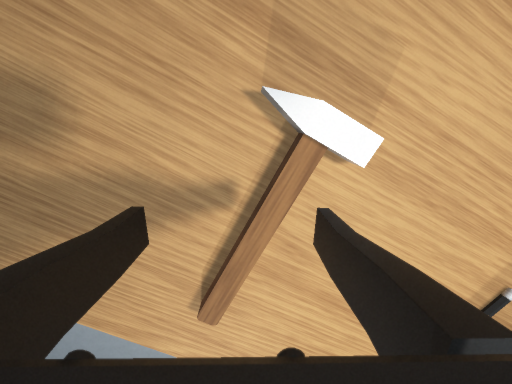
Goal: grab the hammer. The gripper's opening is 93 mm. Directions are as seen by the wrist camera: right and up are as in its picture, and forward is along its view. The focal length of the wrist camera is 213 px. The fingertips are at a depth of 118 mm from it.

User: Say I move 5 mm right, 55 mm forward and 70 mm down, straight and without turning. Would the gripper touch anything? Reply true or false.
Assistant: false

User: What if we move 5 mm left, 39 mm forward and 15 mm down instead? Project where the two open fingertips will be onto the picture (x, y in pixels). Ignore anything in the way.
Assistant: (166, 237) and (293, 237)

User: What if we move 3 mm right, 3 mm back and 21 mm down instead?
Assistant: (149, 266) and (321, 266)

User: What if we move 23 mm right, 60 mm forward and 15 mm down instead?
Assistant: (211, 231) and (321, 232)

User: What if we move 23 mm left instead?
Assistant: (104, 225) and (273, 226)

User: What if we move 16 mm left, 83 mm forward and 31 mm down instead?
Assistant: (174, 244) and (273, 244)

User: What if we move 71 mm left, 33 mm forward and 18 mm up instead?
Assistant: (69, 193) and (202, 194)
